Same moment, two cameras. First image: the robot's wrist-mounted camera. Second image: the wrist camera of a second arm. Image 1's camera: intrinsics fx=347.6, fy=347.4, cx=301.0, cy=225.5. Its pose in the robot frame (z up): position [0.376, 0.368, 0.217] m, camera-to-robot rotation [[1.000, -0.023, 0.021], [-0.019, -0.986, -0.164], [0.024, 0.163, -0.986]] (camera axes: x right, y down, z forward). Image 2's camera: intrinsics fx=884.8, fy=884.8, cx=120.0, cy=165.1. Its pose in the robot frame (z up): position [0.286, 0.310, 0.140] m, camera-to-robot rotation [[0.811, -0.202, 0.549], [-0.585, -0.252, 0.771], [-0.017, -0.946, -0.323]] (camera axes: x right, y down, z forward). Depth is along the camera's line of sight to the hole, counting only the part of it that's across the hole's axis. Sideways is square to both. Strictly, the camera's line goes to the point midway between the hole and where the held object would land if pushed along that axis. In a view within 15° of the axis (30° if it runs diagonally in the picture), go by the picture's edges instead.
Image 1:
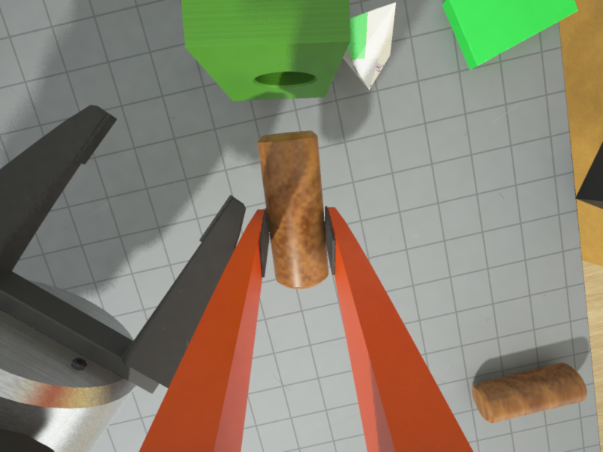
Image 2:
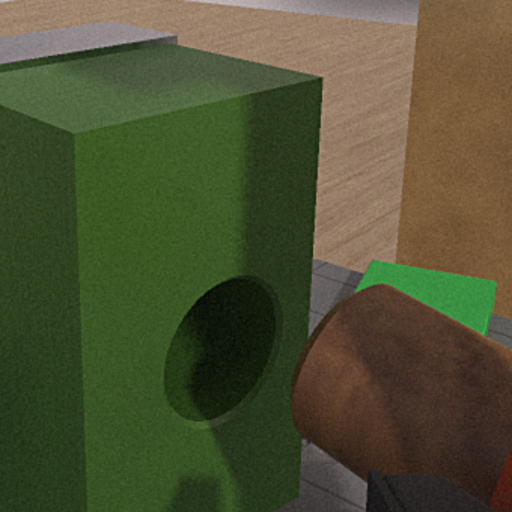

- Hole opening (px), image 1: (285, 80)
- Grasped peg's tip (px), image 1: (287, 133)
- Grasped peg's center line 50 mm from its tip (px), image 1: (299, 250)
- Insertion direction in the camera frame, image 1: [-0.04, -0.99, -0.16]
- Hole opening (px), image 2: (226, 352)
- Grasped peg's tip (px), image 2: (337, 354)
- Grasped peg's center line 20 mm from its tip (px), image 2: (467, 436)
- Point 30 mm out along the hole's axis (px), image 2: (378, 442)
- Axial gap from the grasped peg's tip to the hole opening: 22 mm
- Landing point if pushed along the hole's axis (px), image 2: (226, 297)
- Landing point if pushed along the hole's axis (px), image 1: (284, 74)
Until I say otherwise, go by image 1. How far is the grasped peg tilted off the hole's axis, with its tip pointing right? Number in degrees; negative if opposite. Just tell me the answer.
-3.5
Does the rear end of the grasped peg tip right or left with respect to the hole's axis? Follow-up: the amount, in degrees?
Right, 3.5°
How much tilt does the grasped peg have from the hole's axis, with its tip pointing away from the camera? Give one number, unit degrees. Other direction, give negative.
-8.0
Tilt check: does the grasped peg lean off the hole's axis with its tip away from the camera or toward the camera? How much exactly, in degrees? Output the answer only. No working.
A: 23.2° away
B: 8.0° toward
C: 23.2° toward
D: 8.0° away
B
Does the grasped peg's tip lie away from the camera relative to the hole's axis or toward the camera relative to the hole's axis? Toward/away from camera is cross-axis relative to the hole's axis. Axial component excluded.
Toward
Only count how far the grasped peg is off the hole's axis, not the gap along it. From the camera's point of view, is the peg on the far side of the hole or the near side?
The near side
